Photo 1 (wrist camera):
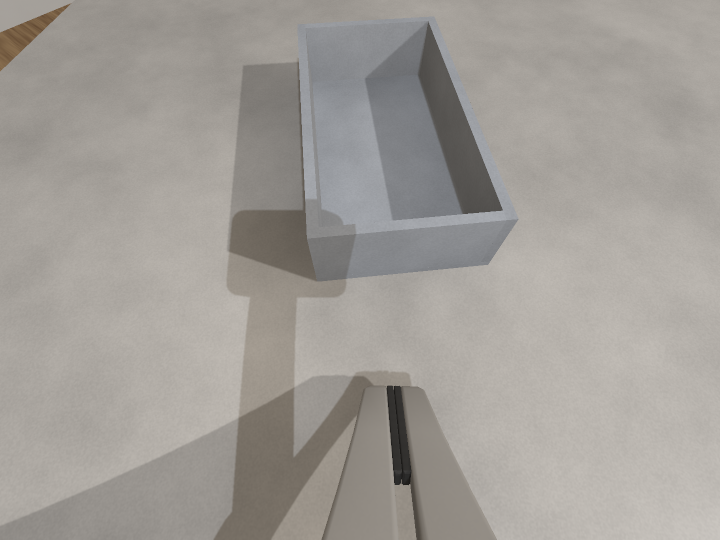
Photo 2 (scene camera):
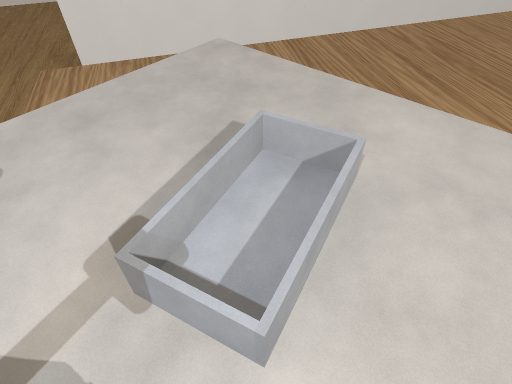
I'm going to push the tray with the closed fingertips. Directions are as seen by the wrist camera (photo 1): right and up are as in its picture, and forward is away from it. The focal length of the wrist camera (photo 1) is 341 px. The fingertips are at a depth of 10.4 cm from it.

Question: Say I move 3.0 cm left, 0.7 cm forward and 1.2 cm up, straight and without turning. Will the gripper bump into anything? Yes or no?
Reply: No

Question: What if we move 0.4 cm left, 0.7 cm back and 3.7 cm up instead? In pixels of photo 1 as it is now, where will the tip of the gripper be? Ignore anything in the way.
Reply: (382, 271)

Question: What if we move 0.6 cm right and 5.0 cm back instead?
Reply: (460, 501)
